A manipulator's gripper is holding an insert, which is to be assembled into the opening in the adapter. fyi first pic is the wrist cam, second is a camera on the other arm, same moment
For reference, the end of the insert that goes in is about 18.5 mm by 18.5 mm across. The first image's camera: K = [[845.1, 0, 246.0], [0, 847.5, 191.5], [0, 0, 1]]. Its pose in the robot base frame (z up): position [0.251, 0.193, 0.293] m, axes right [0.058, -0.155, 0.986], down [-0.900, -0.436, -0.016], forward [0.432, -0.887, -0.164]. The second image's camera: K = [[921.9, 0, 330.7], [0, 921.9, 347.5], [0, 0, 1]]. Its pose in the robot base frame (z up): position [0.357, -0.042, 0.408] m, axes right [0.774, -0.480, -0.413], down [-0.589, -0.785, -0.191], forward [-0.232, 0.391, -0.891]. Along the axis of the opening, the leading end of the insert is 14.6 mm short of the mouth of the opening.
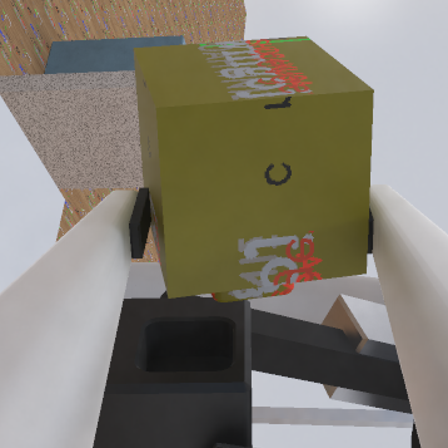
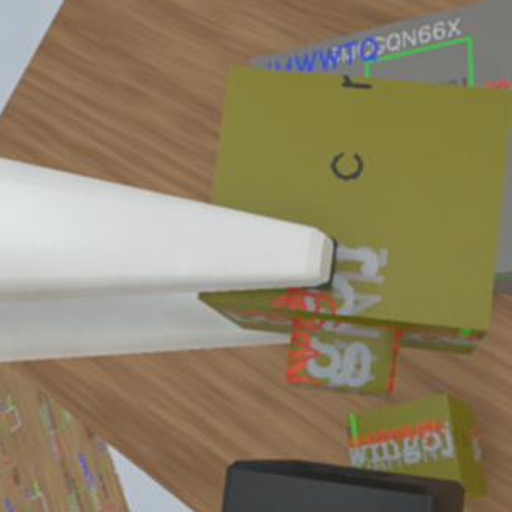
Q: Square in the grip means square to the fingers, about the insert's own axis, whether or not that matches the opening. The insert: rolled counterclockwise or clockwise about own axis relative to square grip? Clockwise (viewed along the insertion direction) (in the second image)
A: counterclockwise
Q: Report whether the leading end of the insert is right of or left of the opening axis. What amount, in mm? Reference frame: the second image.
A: left, 0.7 mm
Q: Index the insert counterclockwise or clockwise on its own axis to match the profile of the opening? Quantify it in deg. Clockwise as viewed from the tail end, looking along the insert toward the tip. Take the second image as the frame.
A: clockwise, 12 degrees
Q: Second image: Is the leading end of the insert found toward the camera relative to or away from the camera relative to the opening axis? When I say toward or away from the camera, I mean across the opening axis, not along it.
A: toward
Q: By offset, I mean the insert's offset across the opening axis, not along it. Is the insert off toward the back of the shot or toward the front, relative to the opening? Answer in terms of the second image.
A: Toward the front
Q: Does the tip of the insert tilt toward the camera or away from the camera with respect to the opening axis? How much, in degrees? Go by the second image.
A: toward, 1 degree
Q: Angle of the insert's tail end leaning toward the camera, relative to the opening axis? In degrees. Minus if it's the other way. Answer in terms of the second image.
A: -1
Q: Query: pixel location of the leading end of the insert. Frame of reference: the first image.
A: (246, 279)
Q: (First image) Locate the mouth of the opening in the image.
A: (186, 342)
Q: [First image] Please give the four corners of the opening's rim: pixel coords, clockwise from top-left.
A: (146, 318), (233, 317), (232, 369), (135, 370)
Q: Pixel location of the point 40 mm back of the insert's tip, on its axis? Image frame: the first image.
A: (242, 110)
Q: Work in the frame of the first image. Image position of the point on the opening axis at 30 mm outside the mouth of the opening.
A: (181, 224)
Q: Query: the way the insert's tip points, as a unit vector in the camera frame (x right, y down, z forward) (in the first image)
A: [0.02, 0.92, 0.39]
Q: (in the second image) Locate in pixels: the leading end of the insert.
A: (341, 390)
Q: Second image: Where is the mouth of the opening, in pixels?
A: (336, 469)
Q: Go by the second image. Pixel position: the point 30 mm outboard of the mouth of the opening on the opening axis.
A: (354, 314)
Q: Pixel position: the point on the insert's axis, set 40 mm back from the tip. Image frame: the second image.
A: (368, 170)
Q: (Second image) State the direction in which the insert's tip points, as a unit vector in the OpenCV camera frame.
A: [-0.12, 0.99, -0.09]
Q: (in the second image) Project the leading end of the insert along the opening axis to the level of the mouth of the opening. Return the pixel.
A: (331, 473)
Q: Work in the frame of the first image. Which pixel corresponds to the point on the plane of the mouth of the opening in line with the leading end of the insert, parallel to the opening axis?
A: (247, 334)
